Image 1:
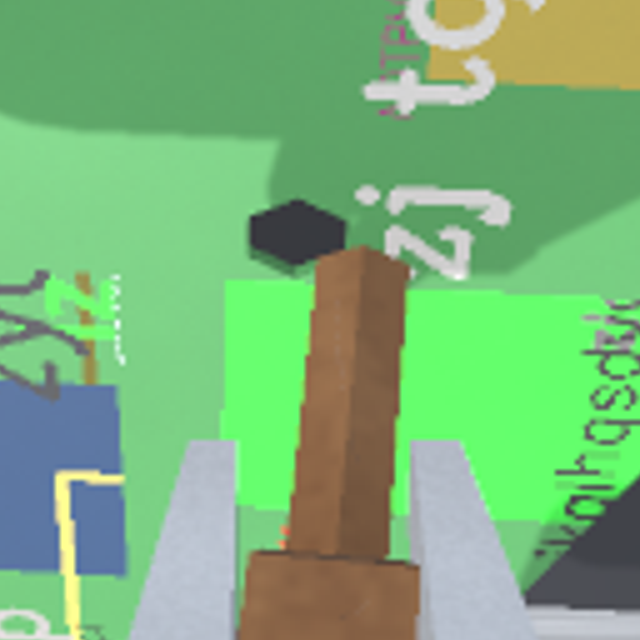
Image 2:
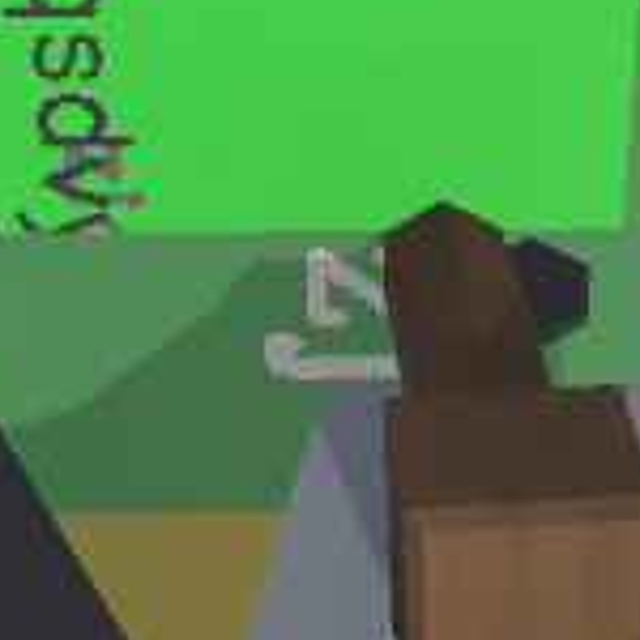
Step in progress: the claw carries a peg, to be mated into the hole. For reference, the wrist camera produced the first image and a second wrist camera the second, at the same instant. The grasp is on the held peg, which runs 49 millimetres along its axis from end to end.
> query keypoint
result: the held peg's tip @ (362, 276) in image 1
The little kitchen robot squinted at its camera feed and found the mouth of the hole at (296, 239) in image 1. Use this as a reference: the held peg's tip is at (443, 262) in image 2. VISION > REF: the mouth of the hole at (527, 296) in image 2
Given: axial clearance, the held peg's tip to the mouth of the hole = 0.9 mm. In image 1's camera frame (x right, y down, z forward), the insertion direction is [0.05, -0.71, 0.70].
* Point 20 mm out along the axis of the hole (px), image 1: (288, 398)
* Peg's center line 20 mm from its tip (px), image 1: (346, 455)
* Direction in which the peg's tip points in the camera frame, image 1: [0.10, -0.80, 0.59]
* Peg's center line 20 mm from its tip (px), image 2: (474, 387)
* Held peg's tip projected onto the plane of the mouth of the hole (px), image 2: (442, 256)
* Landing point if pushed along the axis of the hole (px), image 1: (362, 270)
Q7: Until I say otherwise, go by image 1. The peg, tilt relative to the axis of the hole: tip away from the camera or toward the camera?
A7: Toward
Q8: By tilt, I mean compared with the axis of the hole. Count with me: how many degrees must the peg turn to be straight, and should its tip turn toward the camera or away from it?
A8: 9 degrees, away from the camera.
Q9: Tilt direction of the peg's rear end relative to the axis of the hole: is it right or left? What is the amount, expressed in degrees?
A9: 3 degrees left
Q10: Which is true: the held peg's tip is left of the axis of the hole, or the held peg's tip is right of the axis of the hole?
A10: Right
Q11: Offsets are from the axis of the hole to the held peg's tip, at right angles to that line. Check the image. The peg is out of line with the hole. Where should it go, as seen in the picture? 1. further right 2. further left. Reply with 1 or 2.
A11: 2
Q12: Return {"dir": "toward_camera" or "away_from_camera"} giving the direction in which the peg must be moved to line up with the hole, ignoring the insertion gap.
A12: {"dir": "toward_camera"}
